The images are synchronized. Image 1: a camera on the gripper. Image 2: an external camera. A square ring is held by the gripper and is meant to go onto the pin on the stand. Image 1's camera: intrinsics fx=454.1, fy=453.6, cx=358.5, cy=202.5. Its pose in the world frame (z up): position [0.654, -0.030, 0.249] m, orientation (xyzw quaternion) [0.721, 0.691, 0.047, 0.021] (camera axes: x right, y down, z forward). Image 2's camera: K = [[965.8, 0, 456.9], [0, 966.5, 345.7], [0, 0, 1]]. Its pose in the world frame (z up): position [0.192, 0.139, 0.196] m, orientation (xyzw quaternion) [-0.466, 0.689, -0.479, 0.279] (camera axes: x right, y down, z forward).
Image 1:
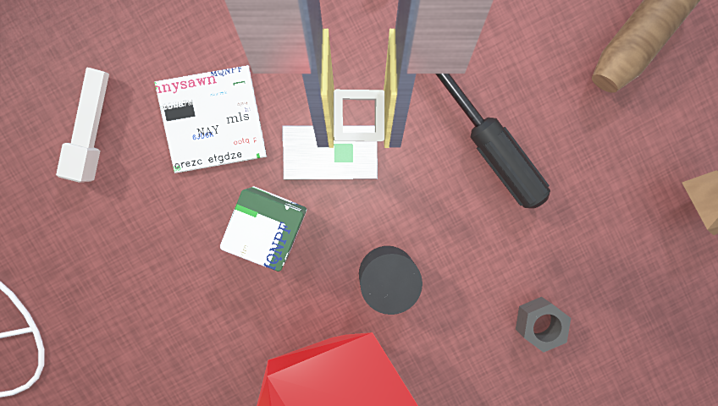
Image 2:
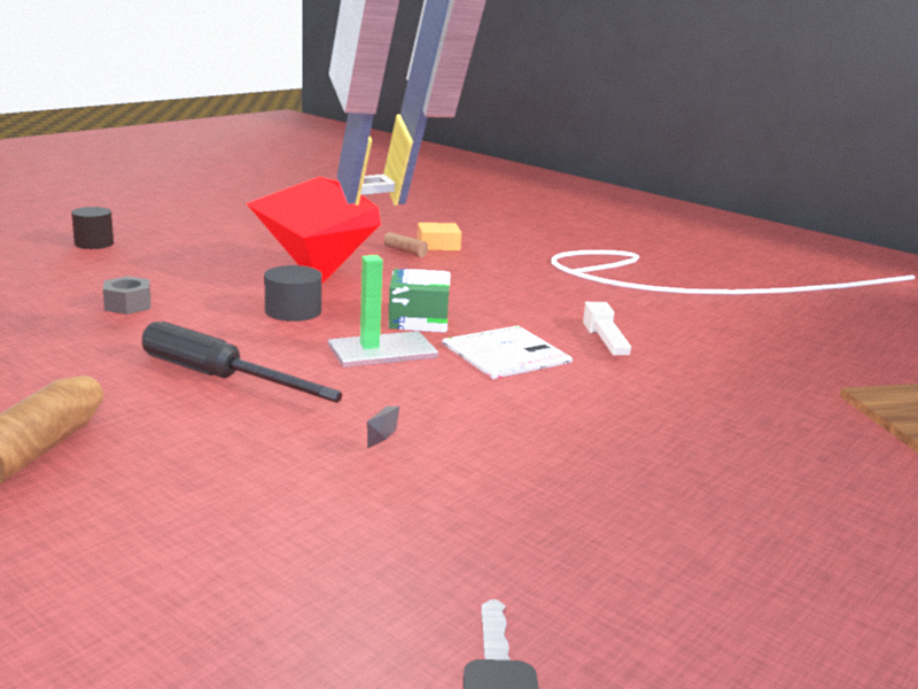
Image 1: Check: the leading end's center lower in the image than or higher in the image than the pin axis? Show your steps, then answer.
Leading end at (358, 116), pin at (343, 153)
Gap along the axis ≈ 40.4 mm
Pushed straight on, it lands at (354, 124)
Its miss has a component of 28.1 px toward the top of the picture
Scale that way ≈ 2.2 px/mm
Offset = 28.1 / 2.2 = 12.8 mm
Answer: higher
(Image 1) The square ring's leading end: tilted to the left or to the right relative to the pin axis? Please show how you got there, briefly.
Leading end at (358, 116)
10 mm back along its center line: (361, 113)
If it were straight, that would be at (359, 113)
The difference has a component of 1.6 px to the right
At about 2.88 px/mm, that's 1.6 / 2.88 = 0.6 mm
Its back end leans asin(0.6 / 10) = 3° that way, so its leading end points to the left
Answer: left
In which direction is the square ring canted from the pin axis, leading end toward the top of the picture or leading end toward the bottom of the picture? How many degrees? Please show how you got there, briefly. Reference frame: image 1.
Leading end at (358, 116)
10 mm back along its center line: (361, 113)
If it were straight, that would be at (359, 113)
The difference has a component of 0.0 px toward the top of the picture
At about 2.92 px/mm, that's 0.0 / 2.92 = 0.0 mm
Its back end leans asin(0.0 / 10) = 0° that way
Answer: 0 degrees
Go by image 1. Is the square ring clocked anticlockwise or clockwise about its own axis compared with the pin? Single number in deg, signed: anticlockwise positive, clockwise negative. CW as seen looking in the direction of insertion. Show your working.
Across its leading end, its midline runs from (333, 116) to (382, 116)
Matched to the pin, that would run from (333, 116) to (382, 116)
So it's rolled about 0°
Answer: 0
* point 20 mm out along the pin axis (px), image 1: (343, 152)
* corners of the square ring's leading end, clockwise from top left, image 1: (333, 91), (382, 91), (382, 141), (333, 141)
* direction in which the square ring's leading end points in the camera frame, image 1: [-0.09, -0.09, 0.99]
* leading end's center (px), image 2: (372, 188)
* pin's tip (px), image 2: (372, 258)
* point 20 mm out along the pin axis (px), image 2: (373, 221)
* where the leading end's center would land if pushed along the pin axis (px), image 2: (369, 266)
